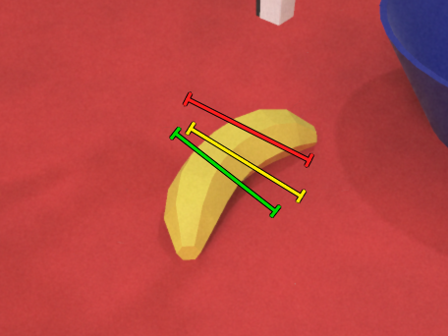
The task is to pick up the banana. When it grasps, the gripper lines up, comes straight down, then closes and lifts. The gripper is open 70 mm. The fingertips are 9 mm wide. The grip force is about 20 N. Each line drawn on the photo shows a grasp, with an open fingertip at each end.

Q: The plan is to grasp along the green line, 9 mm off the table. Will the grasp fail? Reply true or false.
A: false
